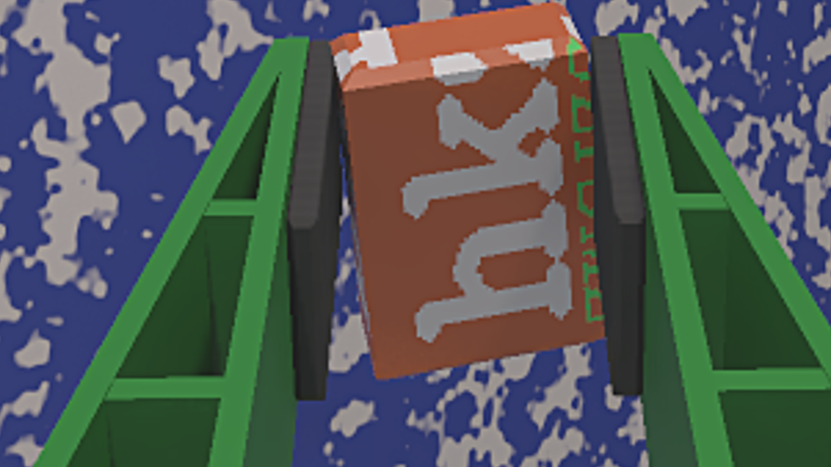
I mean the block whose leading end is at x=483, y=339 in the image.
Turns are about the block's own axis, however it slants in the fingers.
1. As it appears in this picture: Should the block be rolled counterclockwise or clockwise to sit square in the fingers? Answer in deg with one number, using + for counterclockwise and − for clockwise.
-10.1
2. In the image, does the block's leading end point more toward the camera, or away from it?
Away
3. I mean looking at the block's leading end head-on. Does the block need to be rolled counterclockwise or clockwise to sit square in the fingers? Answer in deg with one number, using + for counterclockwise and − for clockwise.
10.1
